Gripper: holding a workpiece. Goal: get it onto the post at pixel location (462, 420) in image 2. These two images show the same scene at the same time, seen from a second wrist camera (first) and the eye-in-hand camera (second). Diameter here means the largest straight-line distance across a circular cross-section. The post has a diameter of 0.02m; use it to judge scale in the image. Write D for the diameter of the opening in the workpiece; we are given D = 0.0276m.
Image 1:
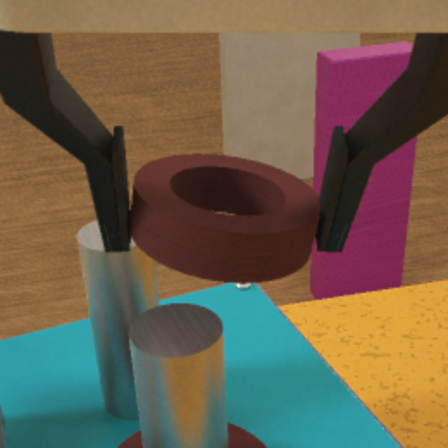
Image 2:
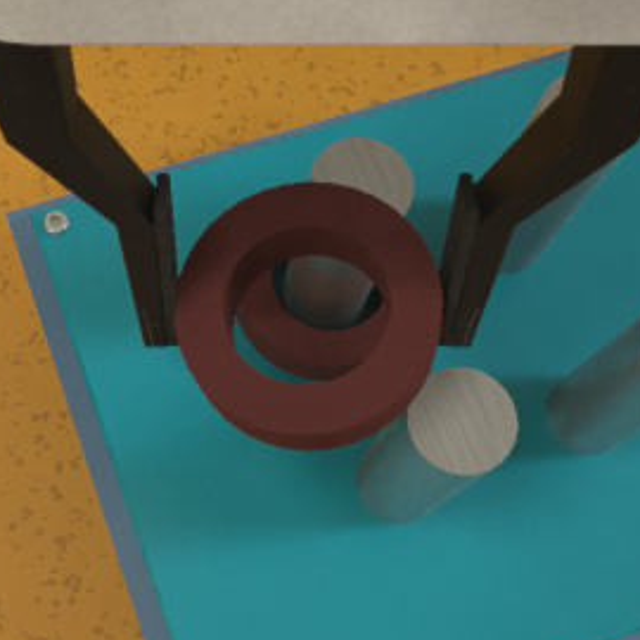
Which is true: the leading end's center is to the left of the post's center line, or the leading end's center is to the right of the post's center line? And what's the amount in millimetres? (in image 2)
27.5 mm left
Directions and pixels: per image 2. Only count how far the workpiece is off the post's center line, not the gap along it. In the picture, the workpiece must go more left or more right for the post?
More right
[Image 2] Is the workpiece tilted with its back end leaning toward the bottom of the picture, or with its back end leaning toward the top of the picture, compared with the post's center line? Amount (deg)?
1° down
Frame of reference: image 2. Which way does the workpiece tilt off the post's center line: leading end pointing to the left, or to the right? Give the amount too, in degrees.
11° right
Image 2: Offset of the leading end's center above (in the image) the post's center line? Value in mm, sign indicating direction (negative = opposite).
14.9
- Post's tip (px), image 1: [114, 232]
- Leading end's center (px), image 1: [220, 236]
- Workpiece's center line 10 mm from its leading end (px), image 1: [226, 198]
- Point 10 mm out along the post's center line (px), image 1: [110, 198]
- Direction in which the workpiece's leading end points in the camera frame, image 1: [-0.12, 0.85, 0.51]
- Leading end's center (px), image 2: [311, 328]
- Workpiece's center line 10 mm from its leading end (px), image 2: [307, 308]
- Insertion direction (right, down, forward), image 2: [-0.06, 0.28, 0.96]
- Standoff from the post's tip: 5.0 mm
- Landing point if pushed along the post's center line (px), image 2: [307, 337]
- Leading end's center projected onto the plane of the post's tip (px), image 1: [220, 254]
